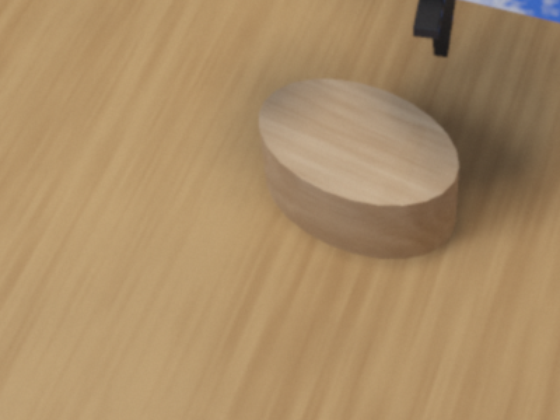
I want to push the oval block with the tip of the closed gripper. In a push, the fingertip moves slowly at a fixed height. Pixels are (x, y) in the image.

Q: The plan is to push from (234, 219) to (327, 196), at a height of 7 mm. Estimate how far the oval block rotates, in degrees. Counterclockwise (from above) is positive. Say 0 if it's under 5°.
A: 0
